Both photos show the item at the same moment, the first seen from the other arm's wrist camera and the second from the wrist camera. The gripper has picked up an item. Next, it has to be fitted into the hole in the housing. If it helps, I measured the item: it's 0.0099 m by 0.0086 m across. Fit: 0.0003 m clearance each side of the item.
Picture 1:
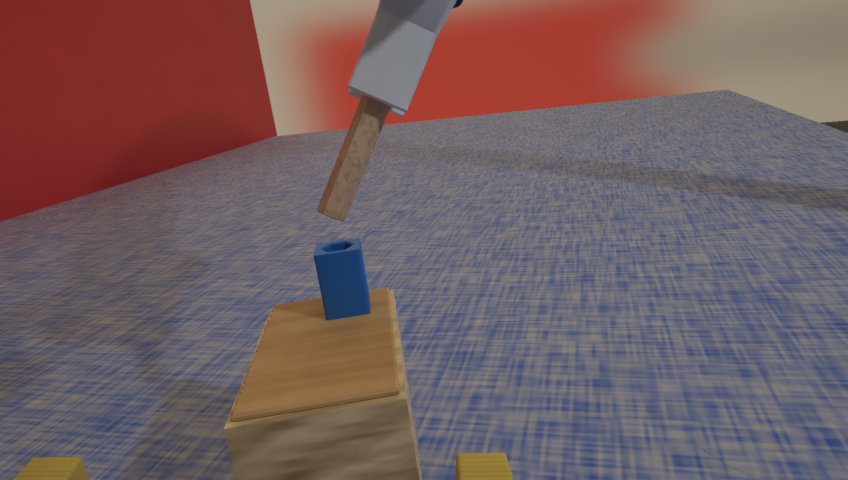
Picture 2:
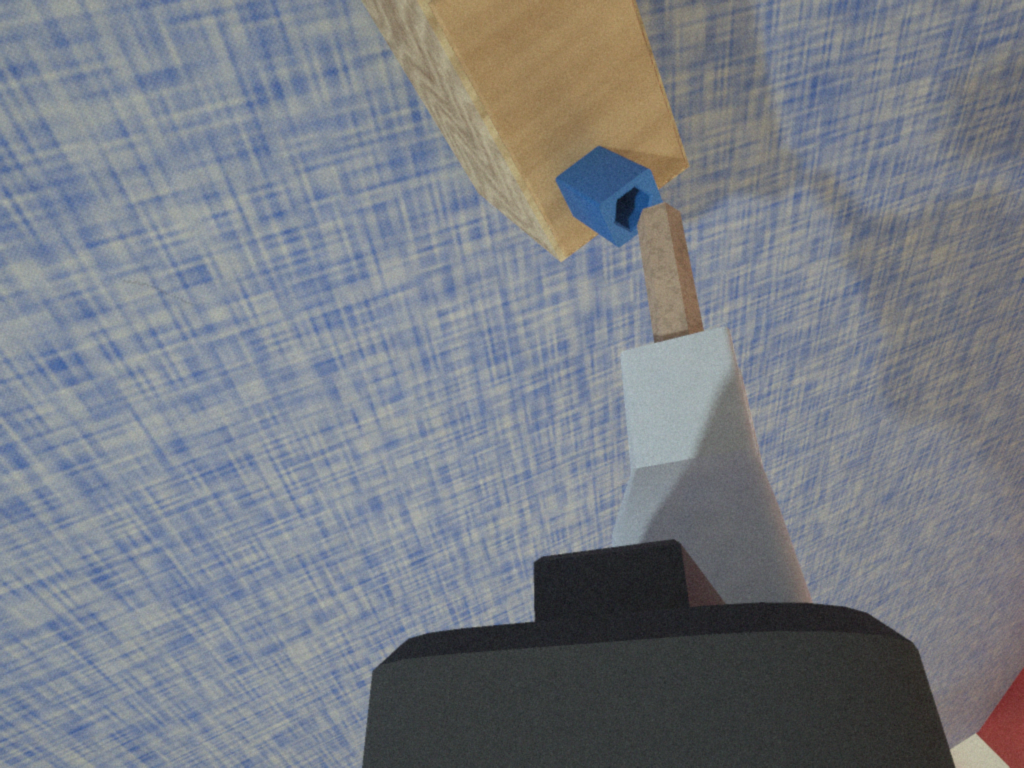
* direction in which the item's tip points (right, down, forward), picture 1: [-0.38, 0.92, 0.05]

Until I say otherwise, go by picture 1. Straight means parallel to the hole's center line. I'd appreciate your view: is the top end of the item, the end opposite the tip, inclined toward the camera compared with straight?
No

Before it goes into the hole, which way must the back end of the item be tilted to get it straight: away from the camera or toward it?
The back end must be tilted 8° toward the camera.
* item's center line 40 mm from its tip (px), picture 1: [375, 103]
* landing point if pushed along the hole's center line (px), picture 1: [336, 248]
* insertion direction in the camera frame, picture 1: [0.13, 0.95, 0.29]
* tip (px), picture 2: [658, 217]
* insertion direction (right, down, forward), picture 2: [-0.39, -0.52, 0.76]
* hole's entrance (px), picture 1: [337, 246]
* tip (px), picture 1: [330, 216]
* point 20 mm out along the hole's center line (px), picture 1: [326, 189]
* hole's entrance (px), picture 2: [633, 209]
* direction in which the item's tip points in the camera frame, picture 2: [0.00, -0.85, 0.53]
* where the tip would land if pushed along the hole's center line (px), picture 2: [632, 203]
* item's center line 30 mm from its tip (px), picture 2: [676, 323]

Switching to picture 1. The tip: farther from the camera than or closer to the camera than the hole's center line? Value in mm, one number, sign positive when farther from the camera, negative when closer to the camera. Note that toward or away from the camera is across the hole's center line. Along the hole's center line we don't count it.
-1.6

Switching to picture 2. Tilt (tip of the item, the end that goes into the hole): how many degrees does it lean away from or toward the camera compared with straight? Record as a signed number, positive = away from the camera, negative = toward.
7°

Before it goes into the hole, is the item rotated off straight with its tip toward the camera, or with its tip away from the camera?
It's rotated with its tip away from the camera.

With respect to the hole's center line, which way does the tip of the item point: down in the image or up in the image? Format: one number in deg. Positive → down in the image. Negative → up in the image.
-32

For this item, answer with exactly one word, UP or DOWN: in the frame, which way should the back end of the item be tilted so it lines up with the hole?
UP
